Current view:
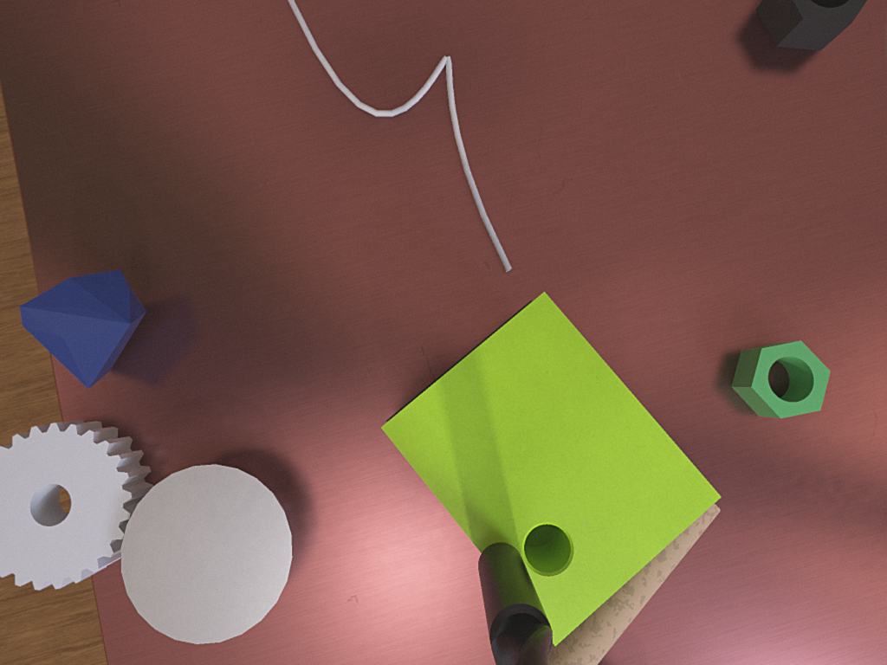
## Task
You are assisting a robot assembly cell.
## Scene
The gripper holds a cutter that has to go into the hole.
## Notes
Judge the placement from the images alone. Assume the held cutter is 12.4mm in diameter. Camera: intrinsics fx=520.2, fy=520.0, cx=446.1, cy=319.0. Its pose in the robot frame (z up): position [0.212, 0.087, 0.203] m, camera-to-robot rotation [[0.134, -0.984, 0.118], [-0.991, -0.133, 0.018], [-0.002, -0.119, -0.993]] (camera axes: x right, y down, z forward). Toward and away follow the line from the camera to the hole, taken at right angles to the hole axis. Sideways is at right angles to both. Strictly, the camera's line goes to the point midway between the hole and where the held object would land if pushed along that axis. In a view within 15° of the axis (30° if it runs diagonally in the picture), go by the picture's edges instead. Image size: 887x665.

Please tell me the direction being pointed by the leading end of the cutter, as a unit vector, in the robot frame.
[0.00, 0.00, -1.00]
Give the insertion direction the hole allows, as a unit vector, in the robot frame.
[0.00, 0.00, -1.00]
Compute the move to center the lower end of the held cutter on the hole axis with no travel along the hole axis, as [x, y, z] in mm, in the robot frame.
[5.7, -12.5, 0.0]
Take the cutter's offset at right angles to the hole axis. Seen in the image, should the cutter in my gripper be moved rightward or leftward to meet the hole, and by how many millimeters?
Rightward, 13.7 mm
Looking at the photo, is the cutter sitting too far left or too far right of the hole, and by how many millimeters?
Too far left, 13.7 mm
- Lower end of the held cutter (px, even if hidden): [500, 564]
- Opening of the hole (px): [547, 549]
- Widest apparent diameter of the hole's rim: 49 px
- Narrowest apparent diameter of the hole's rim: 46 px
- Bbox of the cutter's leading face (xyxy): [482, 545, 518, 583]
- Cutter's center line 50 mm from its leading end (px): [528, 661]
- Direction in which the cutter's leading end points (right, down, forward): [0.00, 0.12, 0.99]
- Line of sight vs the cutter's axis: 19°
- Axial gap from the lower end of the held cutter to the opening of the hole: 0.2 mm
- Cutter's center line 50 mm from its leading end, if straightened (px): [528, 661]
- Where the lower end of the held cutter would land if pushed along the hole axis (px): [500, 564]
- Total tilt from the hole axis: 0°
